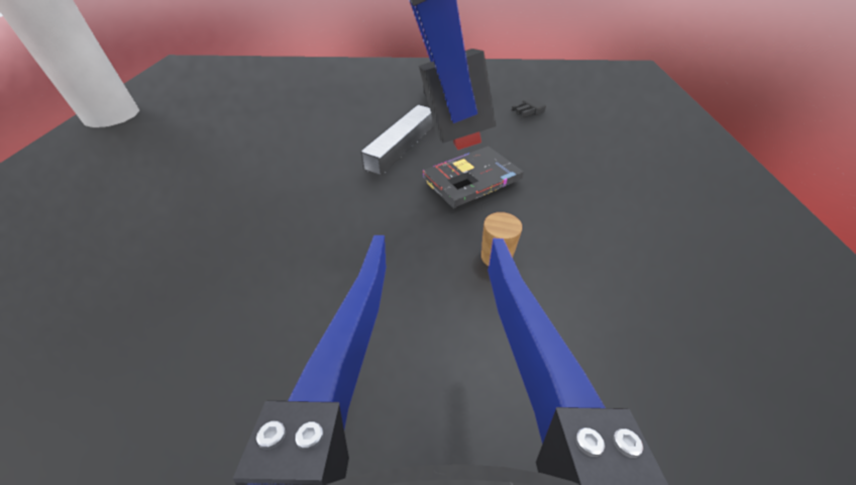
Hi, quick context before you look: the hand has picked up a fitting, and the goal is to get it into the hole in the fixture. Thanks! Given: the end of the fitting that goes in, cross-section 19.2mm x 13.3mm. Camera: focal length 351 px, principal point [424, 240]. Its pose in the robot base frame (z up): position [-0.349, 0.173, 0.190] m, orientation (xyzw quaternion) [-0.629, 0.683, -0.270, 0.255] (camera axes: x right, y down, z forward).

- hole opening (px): [462, 180]
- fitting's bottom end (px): [467, 144]
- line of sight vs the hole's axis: 53°
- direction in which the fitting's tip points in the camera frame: [0.27, 0.81, 0.53]
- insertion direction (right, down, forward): [0.01, 0.69, 0.72]
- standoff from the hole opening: 31 mm
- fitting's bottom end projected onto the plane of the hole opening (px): [464, 176]
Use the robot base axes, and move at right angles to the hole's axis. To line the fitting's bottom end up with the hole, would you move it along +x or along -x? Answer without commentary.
-x
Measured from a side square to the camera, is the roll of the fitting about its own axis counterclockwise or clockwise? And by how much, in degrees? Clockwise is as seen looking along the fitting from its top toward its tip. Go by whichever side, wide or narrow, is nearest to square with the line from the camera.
counterclockwise, 9°
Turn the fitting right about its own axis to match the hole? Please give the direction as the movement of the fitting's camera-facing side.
yes
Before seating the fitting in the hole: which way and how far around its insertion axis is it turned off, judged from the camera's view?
clockwise 22°
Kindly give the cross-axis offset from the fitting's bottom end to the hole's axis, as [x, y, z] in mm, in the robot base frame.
[-5.4, 2.4, 0.0]
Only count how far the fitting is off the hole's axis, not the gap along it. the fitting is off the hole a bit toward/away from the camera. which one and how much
away, 6 mm
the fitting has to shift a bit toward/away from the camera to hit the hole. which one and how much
toward, 6 mm
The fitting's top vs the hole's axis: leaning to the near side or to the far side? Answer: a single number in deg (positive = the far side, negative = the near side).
11
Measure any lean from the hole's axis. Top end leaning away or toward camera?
away
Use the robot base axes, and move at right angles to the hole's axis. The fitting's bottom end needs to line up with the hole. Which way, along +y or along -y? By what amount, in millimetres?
+y, 2 mm
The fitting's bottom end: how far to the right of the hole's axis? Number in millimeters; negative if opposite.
1
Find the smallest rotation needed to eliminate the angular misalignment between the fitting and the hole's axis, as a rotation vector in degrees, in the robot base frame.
[14, -14, 0]
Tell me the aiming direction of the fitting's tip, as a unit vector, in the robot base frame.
[-0.24, -0.24, -0.94]
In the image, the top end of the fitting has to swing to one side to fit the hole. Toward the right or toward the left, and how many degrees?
Toward the right, 17°
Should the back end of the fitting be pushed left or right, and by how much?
Right, 17°
